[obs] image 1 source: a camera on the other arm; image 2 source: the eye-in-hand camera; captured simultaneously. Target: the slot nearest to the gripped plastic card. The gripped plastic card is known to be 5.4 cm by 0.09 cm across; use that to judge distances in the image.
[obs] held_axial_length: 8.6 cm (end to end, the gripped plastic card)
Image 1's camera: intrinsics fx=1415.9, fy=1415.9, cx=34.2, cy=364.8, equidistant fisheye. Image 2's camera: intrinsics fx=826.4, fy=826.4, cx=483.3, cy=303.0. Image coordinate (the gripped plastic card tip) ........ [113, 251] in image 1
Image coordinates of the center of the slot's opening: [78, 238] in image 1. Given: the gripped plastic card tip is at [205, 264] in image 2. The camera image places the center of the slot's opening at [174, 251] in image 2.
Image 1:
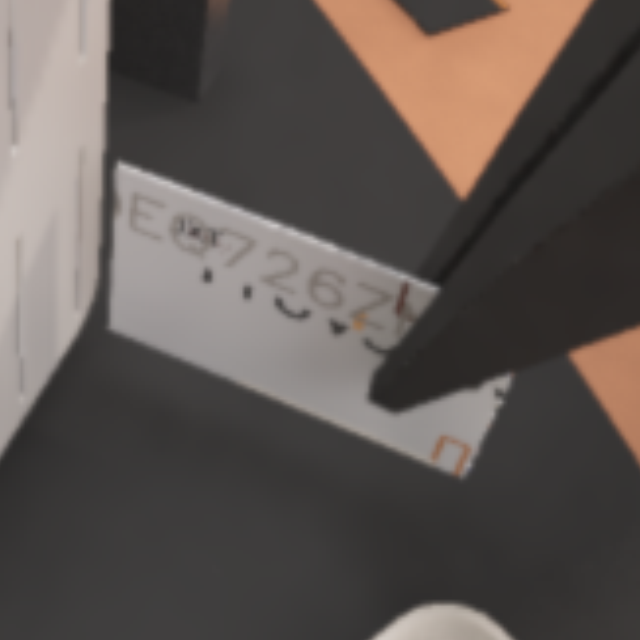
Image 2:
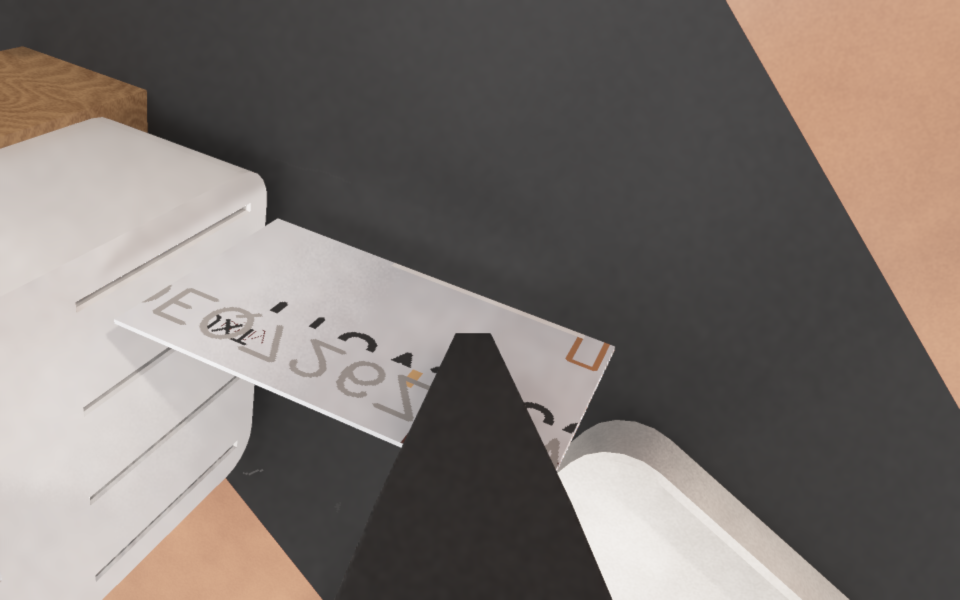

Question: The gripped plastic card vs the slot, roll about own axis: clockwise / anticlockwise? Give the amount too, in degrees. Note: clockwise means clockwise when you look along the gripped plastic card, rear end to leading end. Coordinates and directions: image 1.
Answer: 0°

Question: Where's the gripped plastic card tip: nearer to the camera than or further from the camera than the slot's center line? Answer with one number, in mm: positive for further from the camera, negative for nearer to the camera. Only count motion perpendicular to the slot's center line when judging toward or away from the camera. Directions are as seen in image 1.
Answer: 0

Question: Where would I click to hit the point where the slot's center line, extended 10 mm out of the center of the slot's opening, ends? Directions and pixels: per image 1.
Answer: [121, 255]

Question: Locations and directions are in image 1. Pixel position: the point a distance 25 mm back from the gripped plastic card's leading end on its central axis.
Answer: [221, 295]

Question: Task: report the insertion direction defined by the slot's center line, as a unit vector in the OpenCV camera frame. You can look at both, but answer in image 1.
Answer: [-0.88, -0.38, 0.27]

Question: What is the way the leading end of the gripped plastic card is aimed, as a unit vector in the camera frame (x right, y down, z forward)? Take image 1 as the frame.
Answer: [-0.88, -0.38, 0.27]

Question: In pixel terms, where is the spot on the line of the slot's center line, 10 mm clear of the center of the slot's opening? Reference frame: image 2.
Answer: [213, 266]

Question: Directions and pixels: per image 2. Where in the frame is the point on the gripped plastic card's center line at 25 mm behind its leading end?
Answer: [306, 304]

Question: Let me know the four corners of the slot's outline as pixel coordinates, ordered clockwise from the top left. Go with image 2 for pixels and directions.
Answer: [82, 300], [246, 207], [246, 212], [83, 306]

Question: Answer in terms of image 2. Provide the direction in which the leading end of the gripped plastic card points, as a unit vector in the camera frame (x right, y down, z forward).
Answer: [-0.91, -0.35, 0.21]

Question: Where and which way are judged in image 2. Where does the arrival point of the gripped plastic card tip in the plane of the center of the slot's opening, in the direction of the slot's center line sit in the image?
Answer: [173, 251]

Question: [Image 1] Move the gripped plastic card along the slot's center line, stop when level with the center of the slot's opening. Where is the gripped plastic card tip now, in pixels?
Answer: [78, 237]
